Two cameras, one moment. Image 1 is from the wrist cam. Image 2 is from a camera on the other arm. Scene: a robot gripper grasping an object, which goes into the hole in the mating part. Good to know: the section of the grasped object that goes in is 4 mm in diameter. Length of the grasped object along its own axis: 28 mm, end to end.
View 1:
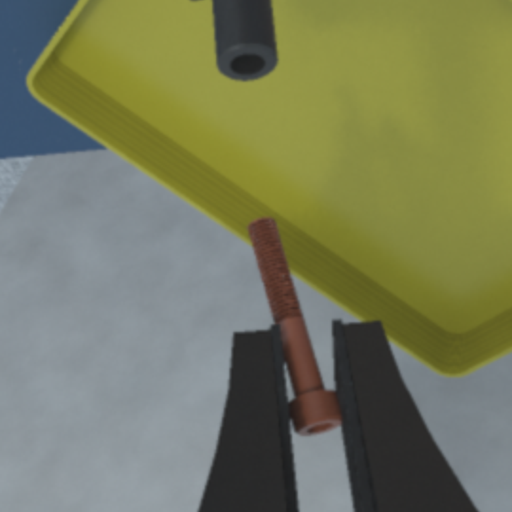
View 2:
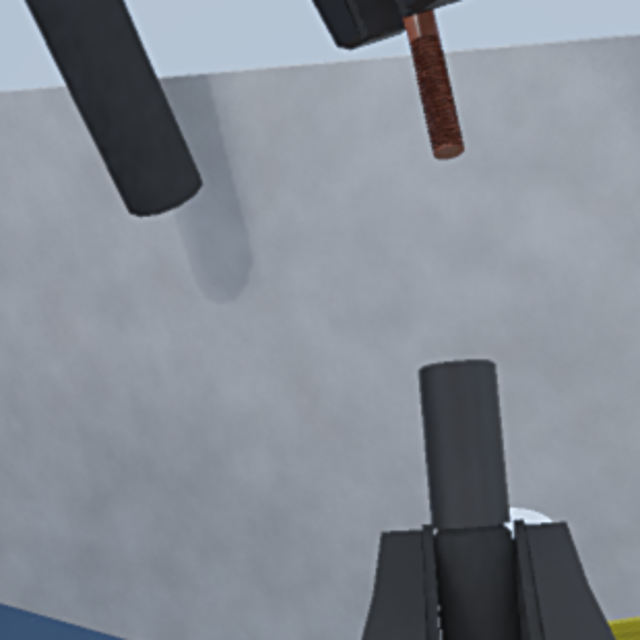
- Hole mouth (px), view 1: (247, 64)
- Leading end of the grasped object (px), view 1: (261, 223)
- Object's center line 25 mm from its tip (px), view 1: (312, 401)
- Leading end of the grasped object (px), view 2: (449, 153)
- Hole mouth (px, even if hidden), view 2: (456, 364)
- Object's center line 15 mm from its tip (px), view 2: (424, 40)
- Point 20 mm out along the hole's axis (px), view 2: (441, 193)
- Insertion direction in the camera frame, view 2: [0.08, 0.99, -0.10]
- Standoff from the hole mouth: 25.0 mm
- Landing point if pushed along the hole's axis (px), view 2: (468, 364)
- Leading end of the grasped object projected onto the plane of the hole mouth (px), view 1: (247, 72)
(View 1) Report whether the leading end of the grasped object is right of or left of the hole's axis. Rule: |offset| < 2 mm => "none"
none
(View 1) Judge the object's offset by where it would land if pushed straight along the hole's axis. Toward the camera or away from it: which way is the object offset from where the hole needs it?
Away
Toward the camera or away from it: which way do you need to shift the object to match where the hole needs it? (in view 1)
Toward
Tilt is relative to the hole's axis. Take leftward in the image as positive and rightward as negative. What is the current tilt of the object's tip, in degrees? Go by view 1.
10°
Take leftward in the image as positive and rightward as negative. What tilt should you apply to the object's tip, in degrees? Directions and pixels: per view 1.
-10°
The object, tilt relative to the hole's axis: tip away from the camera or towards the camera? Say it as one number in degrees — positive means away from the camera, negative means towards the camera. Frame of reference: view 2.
-7
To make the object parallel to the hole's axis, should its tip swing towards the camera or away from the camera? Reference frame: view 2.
Away
